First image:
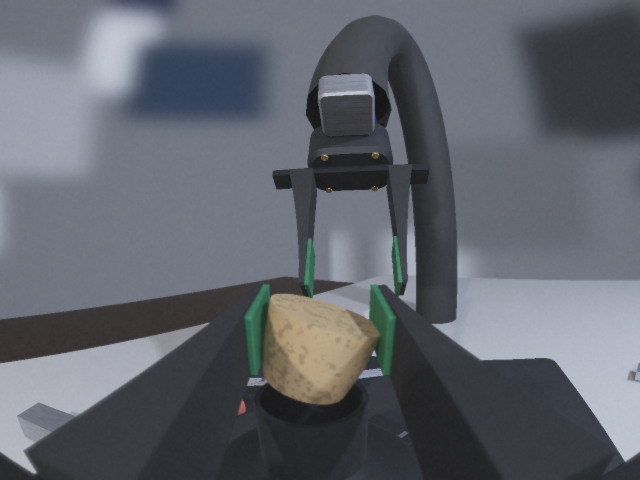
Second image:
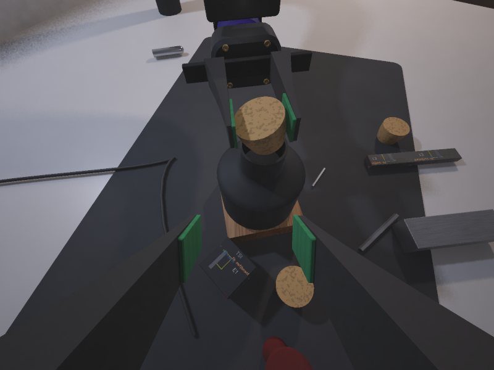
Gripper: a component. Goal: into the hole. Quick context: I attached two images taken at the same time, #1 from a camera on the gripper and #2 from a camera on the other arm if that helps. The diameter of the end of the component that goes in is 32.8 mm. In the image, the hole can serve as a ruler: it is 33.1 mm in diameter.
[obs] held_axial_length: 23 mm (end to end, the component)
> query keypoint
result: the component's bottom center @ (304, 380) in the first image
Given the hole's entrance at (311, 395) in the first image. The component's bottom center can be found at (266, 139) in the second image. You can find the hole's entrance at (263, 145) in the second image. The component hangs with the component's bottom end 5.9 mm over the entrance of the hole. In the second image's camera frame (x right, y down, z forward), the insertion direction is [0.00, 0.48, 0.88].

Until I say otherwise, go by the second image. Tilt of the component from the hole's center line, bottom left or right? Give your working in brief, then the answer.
Bottom at (266, 139)
20 mm back along its center line: (259, 121)
If it were straight, that would be at (269, 118)
The difference has a component of 9.6 px left
At about 1.54 px/mm, that's 9.6 / 1.54 = 6.2 mm
Its back end leans asin(6.2 / 20) = 18° that way, so its bottom points right
=> Right

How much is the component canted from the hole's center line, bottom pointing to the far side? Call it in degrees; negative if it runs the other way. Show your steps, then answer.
Bottom at (266, 139)
20 mm back along its center line: (259, 121)
If it were straight, that would be at (269, 118)
The difference has a component of 2.2 px to the near side
At about 1.11 px/mm, that's 2.2 / 1.11 = 2.0 mm
Its back end leans asin(2.0 / 20) = 6° that way, so its bottom points to the far side
=> 6
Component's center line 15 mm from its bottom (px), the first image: (318, 339)
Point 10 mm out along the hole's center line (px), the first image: (309, 368)
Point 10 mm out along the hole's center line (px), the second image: (264, 135)
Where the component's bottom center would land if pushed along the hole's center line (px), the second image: (266, 144)
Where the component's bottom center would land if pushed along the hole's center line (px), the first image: (305, 396)

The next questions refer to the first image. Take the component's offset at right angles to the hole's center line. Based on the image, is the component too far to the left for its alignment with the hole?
Yes

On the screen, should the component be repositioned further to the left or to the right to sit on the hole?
It should be repositioned further to the right.
